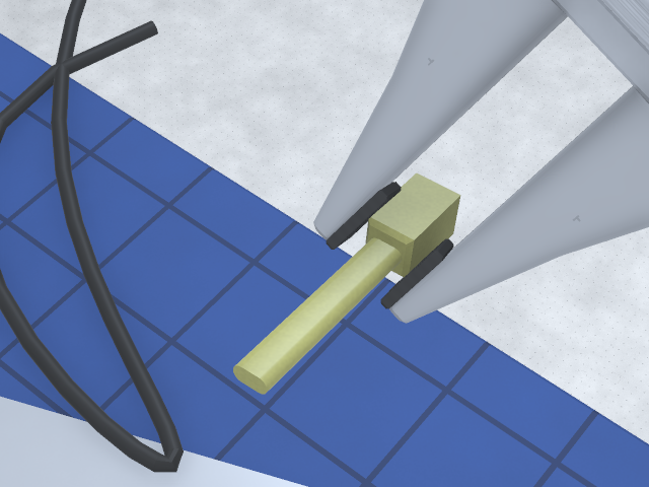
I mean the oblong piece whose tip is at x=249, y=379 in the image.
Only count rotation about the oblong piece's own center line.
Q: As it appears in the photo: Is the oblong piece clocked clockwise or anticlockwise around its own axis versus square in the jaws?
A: anticlockwise
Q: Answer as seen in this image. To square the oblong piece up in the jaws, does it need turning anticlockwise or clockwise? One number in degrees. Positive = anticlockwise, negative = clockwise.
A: -27.4
